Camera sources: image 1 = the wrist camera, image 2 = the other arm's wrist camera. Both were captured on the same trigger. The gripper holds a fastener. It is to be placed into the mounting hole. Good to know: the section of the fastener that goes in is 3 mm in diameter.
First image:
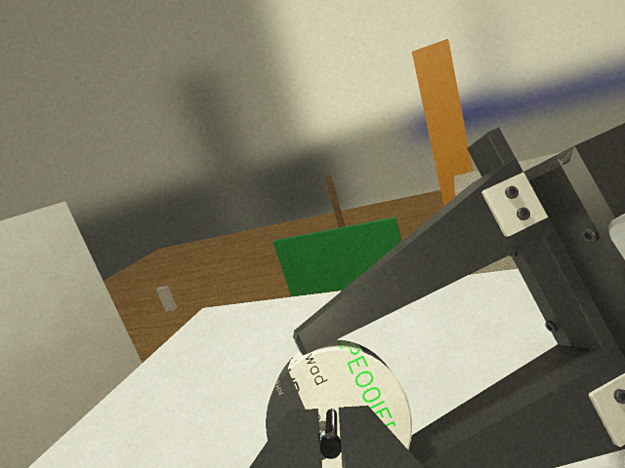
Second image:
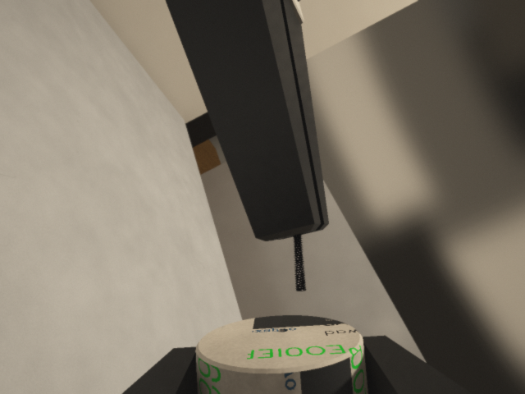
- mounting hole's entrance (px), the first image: (323, 426)
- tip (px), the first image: (331, 413)
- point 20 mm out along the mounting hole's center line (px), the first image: (323, 457)
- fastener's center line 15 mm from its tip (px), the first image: (331, 437)
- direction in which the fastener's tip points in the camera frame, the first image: [0.06, 0.11, 0.99]
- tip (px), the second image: (301, 290)
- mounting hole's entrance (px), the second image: (282, 330)
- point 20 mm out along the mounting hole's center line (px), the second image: (277, 258)
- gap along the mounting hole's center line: 11.4 mm
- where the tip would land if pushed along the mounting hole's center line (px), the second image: (304, 334)
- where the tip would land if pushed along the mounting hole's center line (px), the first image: (330, 400)
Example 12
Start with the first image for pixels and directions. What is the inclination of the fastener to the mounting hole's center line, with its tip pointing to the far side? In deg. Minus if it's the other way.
0
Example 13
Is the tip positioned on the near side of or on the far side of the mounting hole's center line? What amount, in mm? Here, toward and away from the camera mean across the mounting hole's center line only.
7.2 mm to the near side
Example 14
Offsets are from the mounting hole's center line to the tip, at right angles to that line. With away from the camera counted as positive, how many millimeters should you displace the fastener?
7.2 mm
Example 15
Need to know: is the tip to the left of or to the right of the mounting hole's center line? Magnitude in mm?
2.6 mm right
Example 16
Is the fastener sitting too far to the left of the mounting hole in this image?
No
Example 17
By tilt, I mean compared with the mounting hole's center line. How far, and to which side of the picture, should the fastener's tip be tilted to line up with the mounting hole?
2° to the left
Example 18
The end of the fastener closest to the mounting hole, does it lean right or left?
It leans right.
